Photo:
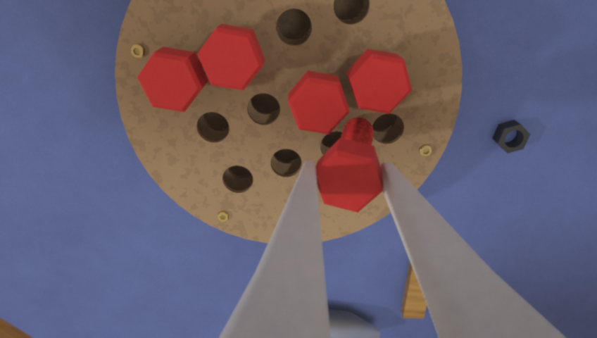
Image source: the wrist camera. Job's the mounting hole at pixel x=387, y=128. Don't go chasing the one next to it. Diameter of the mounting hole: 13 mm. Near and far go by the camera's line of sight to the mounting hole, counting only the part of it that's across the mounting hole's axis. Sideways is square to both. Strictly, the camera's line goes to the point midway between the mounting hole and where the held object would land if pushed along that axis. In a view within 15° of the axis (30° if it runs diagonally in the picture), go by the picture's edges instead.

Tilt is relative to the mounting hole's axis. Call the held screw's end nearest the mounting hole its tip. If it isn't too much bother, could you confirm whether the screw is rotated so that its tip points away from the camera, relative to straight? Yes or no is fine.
Yes

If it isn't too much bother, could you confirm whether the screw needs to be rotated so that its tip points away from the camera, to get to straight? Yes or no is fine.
No

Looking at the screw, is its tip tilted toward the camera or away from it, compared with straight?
away

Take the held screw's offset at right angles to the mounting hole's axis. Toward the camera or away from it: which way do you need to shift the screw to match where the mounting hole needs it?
Away

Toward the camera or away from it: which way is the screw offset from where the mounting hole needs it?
Toward

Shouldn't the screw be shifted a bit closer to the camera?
No

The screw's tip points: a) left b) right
b

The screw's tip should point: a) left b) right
a

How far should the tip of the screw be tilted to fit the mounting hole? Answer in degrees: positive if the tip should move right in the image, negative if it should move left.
-10.2°

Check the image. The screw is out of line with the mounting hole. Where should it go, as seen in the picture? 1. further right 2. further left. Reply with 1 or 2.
1

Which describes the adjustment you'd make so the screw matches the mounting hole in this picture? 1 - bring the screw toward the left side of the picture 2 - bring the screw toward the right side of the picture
2

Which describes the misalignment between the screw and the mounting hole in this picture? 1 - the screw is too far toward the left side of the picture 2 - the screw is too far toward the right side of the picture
1
